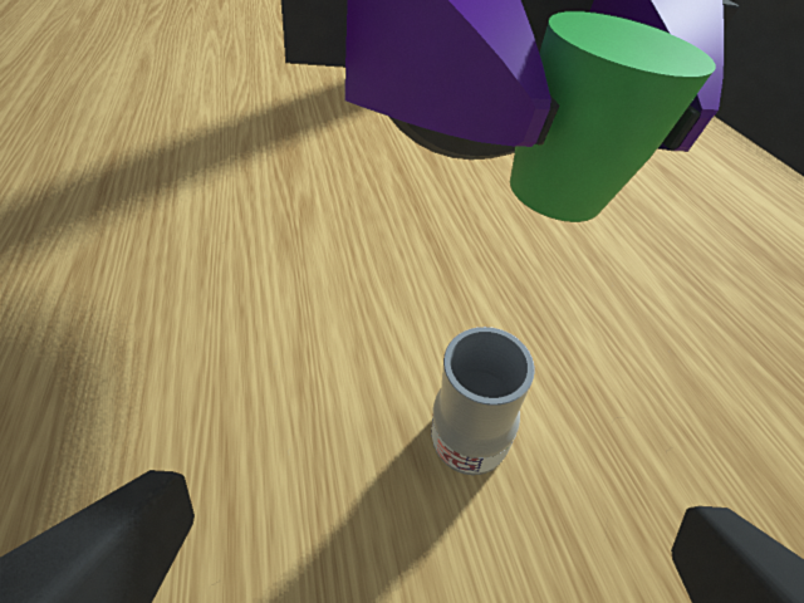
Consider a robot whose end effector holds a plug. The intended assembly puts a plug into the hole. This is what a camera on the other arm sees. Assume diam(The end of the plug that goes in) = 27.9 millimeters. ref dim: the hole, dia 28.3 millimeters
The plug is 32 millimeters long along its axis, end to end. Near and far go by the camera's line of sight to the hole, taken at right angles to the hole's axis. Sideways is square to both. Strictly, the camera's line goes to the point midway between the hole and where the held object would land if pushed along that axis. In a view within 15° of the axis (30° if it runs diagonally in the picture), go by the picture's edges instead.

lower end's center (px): (555, 192)
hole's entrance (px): (488, 362)
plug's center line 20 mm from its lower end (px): (597, 107)
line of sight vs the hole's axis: 32 degrees
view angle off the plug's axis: 61 degrees
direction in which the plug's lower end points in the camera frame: [-0.14, 0.63, 0.76]

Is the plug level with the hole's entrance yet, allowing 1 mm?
no
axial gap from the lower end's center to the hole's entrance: 72 mm

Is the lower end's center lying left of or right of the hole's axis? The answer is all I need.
right

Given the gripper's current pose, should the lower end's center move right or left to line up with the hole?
left

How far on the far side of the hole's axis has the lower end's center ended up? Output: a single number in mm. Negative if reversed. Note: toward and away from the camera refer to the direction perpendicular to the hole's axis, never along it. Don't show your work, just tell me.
6

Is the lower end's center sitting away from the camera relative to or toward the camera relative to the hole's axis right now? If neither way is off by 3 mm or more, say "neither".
away

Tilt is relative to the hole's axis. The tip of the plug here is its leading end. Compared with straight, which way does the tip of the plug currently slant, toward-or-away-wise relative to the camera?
Toward the camera

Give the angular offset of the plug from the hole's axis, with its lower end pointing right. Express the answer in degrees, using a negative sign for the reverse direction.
-9
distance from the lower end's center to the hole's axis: 8 mm
